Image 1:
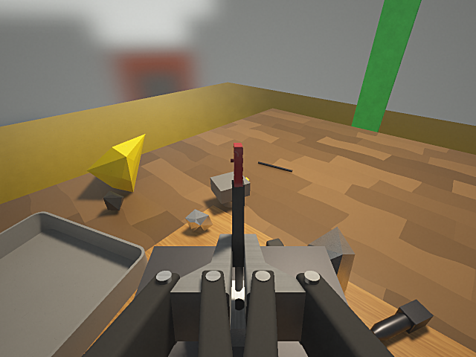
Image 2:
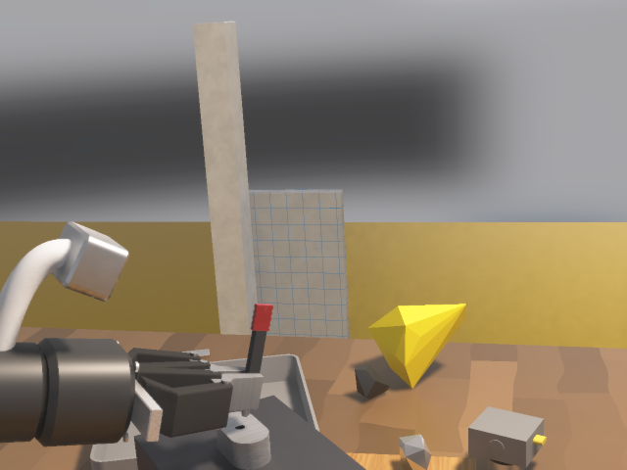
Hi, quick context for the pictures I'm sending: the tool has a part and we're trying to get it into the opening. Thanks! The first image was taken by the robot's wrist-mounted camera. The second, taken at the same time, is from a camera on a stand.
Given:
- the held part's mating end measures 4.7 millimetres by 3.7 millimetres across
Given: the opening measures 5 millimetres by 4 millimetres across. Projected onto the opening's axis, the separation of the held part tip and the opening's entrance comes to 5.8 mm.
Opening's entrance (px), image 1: [238, 304]
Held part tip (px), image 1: [238, 289]
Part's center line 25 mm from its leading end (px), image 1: [238, 240]
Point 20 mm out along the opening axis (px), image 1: [238, 276]
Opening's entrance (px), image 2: [240, 427]
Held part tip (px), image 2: [244, 415]
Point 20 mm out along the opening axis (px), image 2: [237, 394]
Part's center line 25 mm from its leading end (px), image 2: [252, 373]
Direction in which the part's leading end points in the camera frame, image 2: [-0.17, 0.98, 0.12]
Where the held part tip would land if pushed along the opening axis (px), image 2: [245, 425]
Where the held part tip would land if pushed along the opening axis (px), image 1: [238, 296]
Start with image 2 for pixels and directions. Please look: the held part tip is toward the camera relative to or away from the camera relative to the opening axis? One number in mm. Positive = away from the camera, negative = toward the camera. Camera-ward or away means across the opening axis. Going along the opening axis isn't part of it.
2
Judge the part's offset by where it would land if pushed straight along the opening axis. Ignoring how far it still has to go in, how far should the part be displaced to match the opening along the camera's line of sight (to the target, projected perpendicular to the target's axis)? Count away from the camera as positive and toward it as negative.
-2 mm
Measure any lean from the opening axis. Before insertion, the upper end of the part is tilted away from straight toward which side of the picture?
Right
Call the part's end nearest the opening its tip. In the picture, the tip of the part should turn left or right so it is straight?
right
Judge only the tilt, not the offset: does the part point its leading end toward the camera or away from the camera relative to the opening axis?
Toward
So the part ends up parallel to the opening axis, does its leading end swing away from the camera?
Yes
